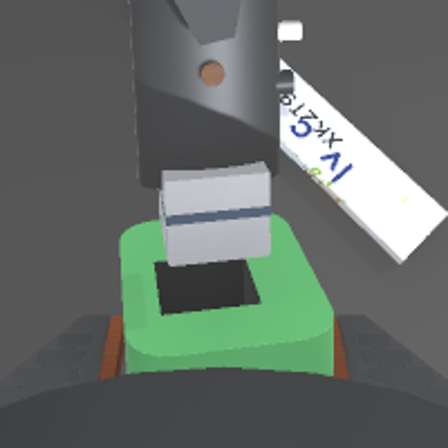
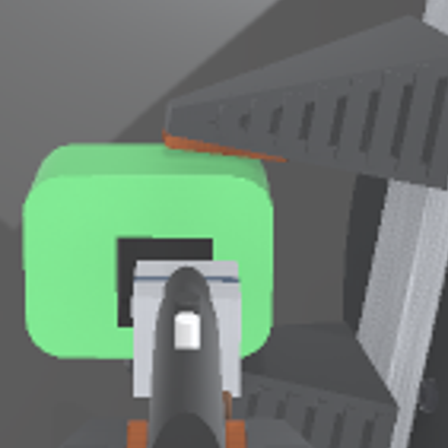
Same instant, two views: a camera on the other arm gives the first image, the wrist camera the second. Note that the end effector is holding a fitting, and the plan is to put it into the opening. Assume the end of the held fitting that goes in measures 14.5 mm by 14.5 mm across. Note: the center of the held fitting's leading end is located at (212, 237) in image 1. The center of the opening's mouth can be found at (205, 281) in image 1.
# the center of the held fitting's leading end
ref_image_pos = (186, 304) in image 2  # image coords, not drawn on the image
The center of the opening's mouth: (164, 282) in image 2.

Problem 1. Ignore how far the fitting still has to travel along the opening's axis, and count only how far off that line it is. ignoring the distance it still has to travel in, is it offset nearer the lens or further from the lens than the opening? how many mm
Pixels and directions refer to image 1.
nearer the lens, 3 mm

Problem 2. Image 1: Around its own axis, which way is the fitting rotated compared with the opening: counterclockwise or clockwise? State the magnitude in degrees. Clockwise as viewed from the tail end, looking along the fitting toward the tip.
0 degrees

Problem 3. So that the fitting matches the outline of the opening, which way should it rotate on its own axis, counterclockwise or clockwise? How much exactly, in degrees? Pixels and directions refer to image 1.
0 degrees

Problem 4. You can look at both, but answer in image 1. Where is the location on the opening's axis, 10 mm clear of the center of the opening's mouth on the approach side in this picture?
(203, 222)

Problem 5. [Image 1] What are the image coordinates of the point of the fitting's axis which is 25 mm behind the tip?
(207, 75)

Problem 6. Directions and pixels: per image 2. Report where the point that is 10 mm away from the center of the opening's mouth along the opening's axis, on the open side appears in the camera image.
(163, 312)

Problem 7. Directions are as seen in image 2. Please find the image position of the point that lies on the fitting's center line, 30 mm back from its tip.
(186, 420)

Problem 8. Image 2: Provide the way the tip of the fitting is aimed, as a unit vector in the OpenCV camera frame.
[0.00, -0.19, 0.98]

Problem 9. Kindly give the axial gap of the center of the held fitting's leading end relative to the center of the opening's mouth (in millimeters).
9 mm

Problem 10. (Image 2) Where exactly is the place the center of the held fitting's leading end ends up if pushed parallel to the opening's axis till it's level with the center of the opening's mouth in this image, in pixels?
(186, 277)

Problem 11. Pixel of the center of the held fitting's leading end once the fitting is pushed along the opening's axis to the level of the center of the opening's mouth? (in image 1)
(213, 293)
